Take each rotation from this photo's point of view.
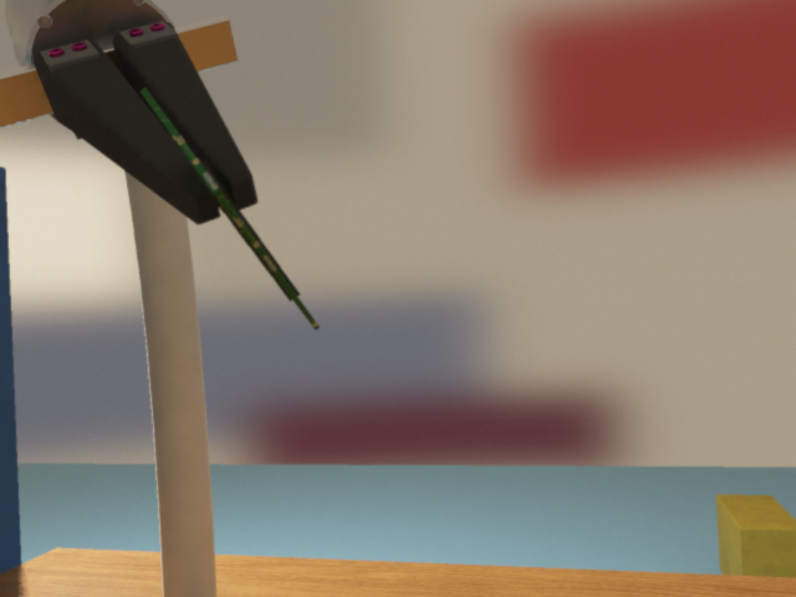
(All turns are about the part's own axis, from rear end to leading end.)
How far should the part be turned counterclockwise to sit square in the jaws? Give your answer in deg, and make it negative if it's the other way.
-19.0
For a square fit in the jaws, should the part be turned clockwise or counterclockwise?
Clockwise
